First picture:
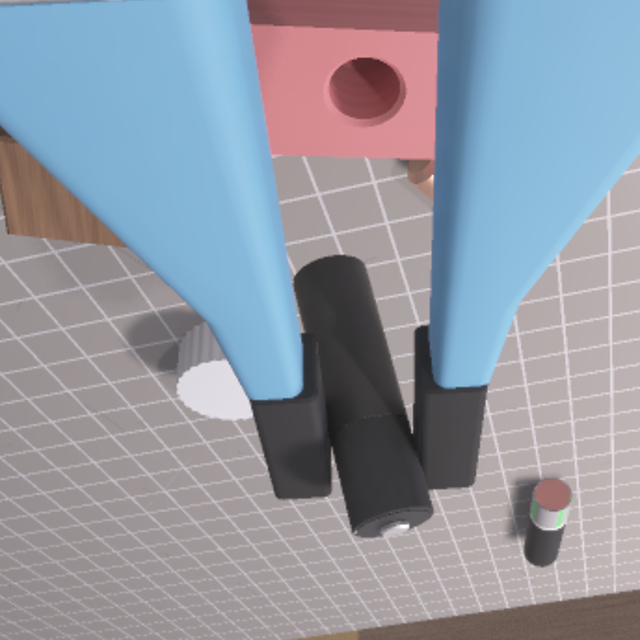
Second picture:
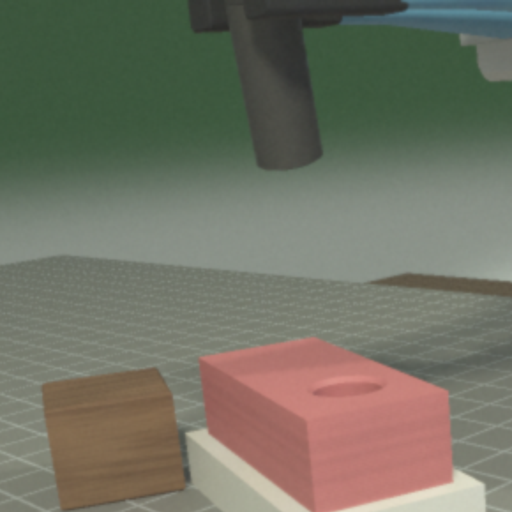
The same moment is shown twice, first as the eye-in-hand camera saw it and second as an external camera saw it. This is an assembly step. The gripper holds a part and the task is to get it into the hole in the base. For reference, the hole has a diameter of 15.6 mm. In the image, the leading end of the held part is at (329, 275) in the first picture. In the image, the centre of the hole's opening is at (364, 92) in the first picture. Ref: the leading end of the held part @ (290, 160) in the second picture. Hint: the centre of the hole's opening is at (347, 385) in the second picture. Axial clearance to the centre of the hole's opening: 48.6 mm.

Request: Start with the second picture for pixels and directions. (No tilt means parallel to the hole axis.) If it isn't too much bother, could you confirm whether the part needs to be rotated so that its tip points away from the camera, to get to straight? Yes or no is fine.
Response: No

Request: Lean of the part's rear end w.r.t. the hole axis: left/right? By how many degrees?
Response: Left, 5°

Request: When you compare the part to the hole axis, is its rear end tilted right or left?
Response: Left

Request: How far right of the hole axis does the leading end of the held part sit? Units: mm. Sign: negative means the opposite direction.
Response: -7.7

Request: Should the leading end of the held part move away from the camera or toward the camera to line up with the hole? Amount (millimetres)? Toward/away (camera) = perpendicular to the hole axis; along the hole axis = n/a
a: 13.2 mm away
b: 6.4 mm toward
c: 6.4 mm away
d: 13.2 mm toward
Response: b
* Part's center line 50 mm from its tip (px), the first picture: (393, 524)
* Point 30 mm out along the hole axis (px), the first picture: (372, 189)
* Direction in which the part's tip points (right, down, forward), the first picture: [-0.25, -0.90, 0.36]
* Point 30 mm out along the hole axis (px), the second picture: (335, 249)
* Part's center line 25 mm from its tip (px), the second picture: (267, 38)
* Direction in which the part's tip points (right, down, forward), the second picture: [0.14, 0.84, 0.52]
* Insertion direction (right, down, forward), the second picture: [0.08, 0.95, 0.30]
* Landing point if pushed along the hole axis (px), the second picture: (311, 381)
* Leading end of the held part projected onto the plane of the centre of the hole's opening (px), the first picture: (322, 109)

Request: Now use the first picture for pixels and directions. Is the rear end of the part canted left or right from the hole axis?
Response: Right

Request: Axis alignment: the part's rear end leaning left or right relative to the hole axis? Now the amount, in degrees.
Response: Right, 10°

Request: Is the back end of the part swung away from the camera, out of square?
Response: Yes

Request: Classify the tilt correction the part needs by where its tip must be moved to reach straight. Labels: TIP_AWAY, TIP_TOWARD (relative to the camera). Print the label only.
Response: TIP_AWAY
